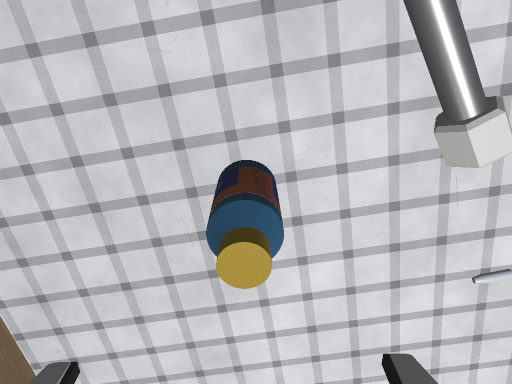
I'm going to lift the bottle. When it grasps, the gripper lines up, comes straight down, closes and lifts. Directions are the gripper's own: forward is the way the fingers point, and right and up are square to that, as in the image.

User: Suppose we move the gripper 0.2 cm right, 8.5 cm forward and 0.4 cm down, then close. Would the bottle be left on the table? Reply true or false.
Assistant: false

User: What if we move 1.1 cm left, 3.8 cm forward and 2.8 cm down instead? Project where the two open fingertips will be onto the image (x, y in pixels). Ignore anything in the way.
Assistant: (106, 340) and (323, 335)

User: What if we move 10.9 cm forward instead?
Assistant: (158, 216) and (322, 212)
